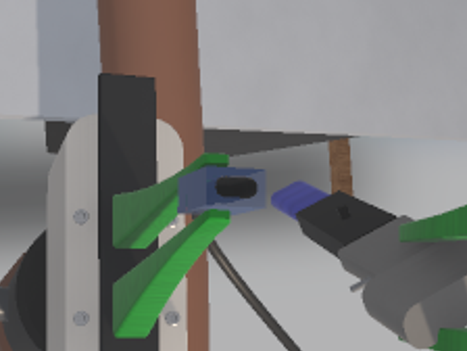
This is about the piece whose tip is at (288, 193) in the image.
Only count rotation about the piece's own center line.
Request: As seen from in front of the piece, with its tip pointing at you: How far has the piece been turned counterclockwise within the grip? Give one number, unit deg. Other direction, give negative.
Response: -30
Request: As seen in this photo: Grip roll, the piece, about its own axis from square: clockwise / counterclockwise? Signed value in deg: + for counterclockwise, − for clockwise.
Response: 30
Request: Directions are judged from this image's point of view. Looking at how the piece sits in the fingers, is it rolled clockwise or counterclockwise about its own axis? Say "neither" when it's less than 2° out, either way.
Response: Counterclockwise
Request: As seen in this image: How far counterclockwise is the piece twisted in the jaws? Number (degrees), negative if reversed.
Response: 30
